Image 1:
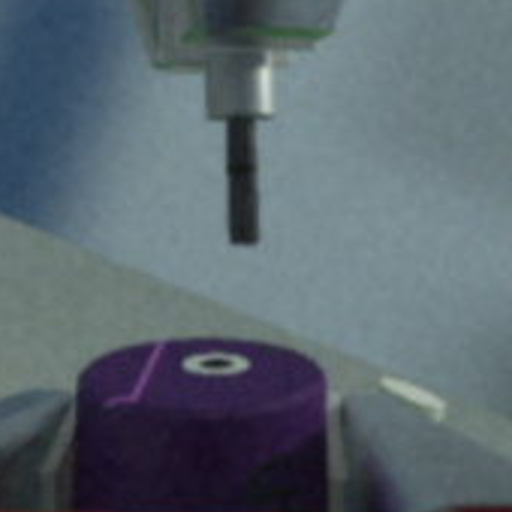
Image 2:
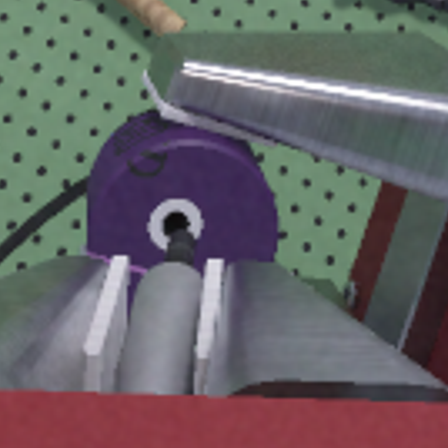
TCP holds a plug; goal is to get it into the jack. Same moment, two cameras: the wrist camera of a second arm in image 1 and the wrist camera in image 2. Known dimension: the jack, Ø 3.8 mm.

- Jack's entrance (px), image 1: (216, 364)
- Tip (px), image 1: (244, 245)
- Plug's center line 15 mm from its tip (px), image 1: (240, 108)
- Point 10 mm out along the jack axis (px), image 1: (217, 266)
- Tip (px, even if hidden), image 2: (182, 242)
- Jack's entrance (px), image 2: (175, 224)
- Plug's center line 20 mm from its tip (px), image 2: (166, 327)
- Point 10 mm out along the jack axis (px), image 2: (182, 259)
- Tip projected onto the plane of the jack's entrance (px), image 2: (174, 202)
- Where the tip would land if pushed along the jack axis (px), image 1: (242, 361)
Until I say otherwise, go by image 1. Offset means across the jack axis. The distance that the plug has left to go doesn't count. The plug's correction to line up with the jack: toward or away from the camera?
Toward
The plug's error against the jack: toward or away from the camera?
Away
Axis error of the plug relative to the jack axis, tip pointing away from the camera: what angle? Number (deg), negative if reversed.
-9
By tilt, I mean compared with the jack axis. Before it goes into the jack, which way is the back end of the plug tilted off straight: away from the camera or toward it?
The back end is tilted 9° away from the camera.
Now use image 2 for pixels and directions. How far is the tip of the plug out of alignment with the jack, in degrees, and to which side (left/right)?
9 degrees, right
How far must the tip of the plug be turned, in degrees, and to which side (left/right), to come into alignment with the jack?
9 degrees, left
